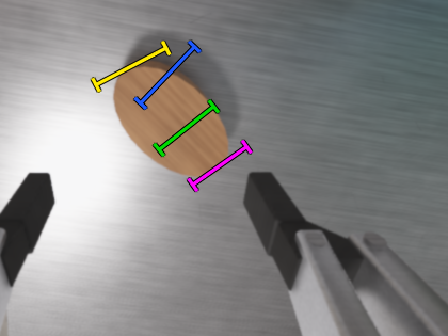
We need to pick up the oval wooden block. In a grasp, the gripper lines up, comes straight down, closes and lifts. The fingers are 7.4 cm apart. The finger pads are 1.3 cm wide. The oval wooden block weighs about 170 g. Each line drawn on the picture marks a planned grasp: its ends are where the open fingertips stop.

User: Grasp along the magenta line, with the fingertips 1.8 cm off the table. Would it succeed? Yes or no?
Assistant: No
